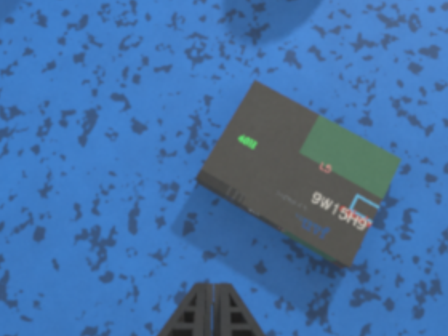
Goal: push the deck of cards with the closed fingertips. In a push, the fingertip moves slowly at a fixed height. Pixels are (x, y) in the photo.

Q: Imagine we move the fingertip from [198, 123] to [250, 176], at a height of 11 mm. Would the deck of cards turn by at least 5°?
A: Yes.
